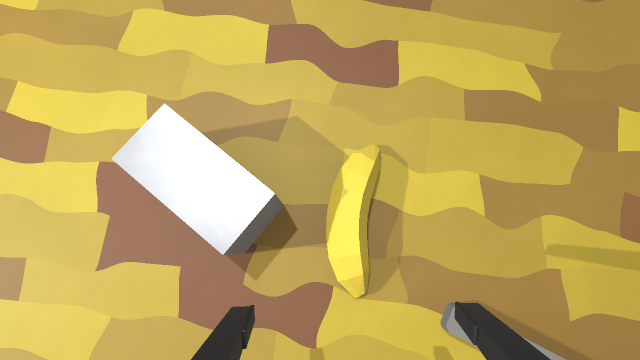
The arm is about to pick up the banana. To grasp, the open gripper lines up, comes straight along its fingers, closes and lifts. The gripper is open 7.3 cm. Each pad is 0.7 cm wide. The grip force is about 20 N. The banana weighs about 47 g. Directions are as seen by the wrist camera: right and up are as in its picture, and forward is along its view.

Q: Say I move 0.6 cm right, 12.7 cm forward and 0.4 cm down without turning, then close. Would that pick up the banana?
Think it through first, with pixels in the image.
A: Open fingertips: [296, 251] and [395, 250]
Their height above the table: 0.8 cm
Way in: clear.
The fingers overlap it by 1.8 cm from their tips.
Width at the pads: 2.8 cm
Once gripped, the pads press on it head-on.
Weight: about 47 g
Center of mass: [352, 215]
The pads can hold that.
Answer: Yes

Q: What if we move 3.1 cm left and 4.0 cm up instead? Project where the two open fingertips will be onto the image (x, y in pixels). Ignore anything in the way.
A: [171, 201] and [371, 199]

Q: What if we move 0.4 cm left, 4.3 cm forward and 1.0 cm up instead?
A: [262, 257] and [411, 255]
